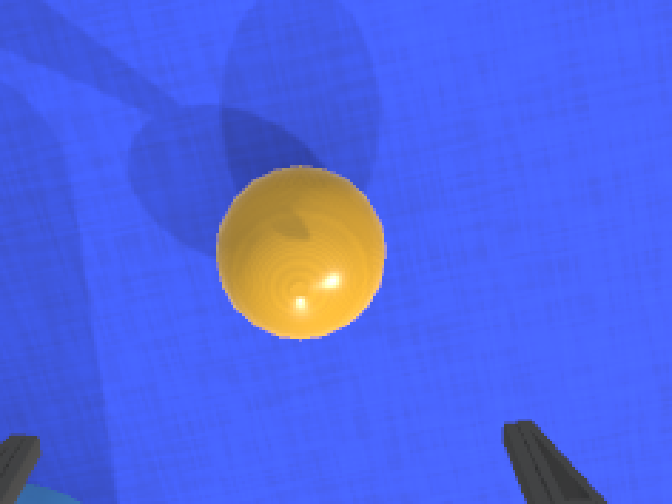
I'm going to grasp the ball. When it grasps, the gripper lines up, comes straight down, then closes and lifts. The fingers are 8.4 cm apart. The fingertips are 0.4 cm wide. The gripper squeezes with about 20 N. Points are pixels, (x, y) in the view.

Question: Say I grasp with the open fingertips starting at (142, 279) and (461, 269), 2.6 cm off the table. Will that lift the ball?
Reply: Yes
